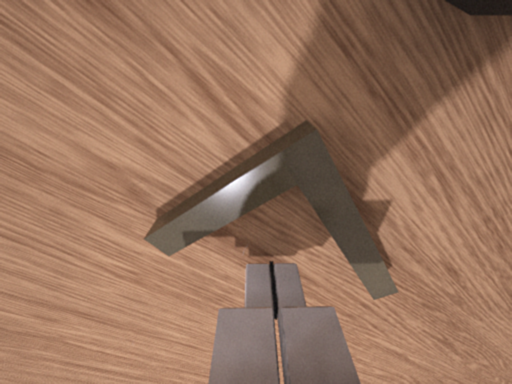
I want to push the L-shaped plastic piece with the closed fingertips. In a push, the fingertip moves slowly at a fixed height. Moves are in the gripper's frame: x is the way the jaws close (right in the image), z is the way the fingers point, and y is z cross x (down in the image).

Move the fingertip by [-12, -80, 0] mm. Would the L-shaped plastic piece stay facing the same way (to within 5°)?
No
